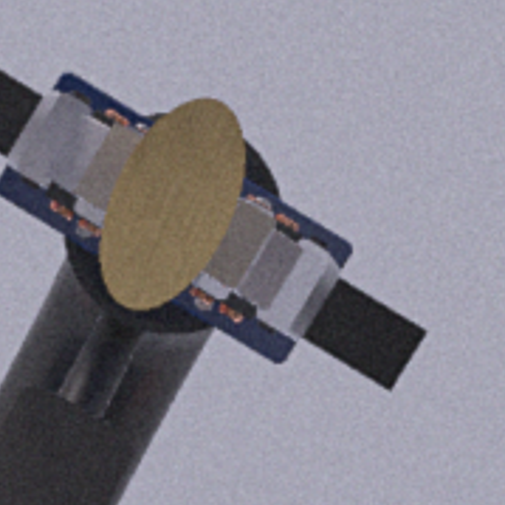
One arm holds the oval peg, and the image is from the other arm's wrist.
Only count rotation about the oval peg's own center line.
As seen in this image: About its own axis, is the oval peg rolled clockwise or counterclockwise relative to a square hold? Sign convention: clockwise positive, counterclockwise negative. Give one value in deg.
-7
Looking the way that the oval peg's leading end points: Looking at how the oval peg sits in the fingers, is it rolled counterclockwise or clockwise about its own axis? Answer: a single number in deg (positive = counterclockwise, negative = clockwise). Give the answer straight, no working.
-7
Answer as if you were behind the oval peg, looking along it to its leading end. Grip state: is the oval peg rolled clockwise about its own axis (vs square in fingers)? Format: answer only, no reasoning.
Yes
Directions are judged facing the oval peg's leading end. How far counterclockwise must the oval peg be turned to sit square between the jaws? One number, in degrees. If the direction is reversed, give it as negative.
-7
